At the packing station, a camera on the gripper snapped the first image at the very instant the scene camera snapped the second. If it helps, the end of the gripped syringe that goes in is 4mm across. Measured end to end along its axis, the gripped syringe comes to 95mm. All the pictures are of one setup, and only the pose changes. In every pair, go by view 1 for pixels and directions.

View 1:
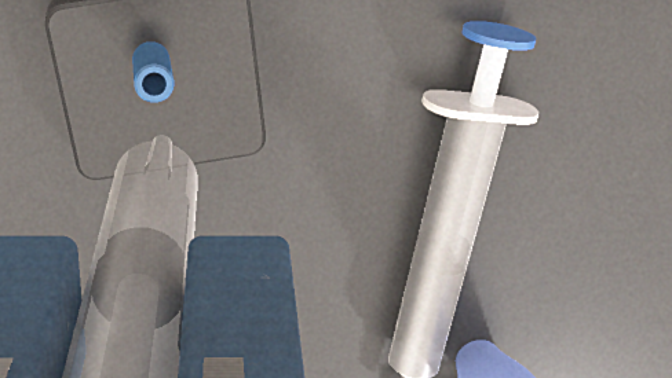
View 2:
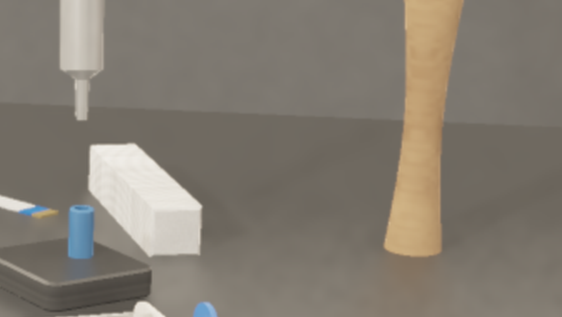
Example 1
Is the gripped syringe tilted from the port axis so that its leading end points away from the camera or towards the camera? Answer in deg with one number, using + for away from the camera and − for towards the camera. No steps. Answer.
2
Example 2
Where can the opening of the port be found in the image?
(154, 84)

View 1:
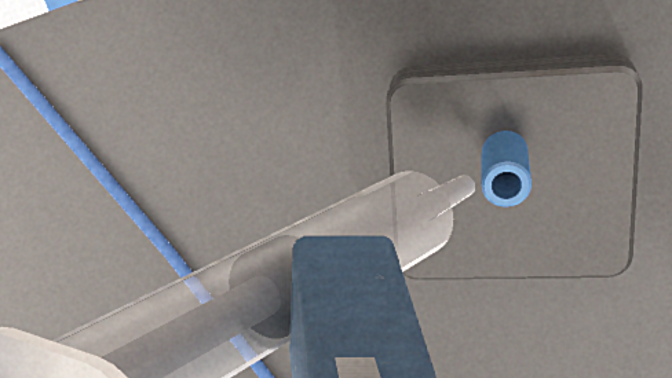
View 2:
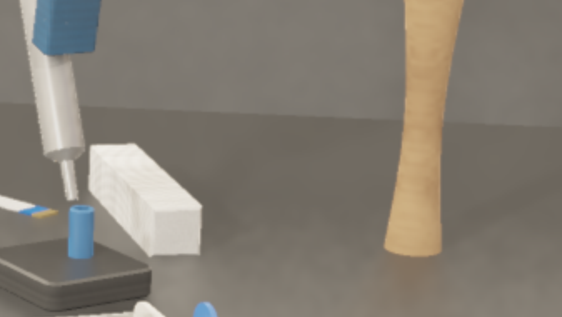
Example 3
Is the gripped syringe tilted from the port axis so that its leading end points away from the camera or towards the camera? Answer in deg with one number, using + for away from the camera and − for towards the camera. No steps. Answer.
5
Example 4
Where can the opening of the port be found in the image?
(506, 185)

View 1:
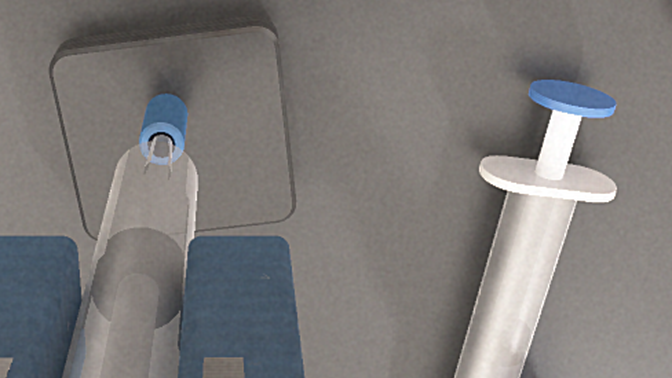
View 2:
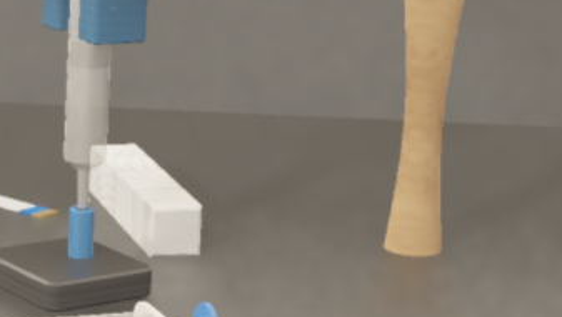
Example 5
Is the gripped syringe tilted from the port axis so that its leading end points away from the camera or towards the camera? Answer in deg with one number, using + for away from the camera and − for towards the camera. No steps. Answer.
1
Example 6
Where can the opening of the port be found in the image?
(161, 144)

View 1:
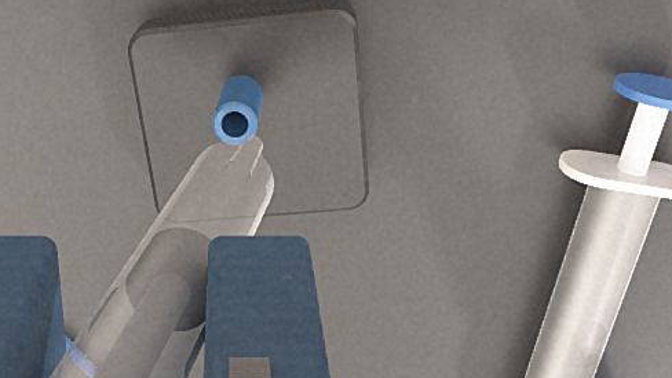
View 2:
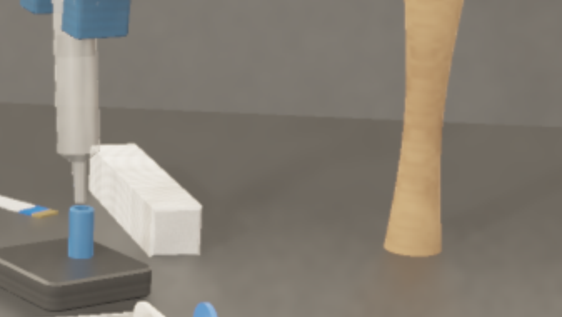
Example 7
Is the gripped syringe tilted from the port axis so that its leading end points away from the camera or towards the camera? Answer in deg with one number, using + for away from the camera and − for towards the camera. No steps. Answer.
-2
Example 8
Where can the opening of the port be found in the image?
(234, 124)

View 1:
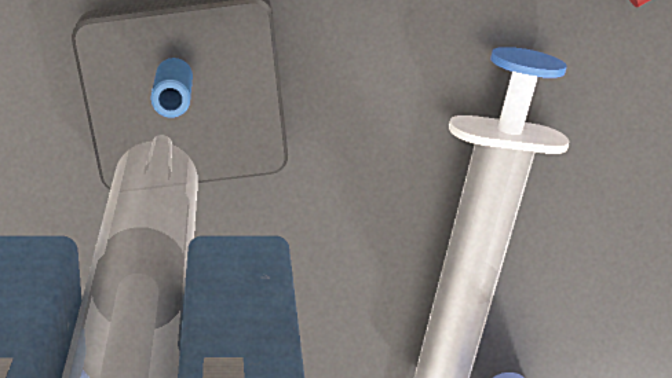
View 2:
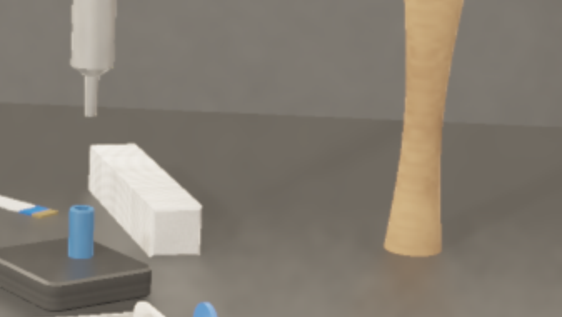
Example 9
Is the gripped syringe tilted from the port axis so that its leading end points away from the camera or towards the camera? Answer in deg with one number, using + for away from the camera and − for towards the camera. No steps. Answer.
0
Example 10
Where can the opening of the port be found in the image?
(170, 99)
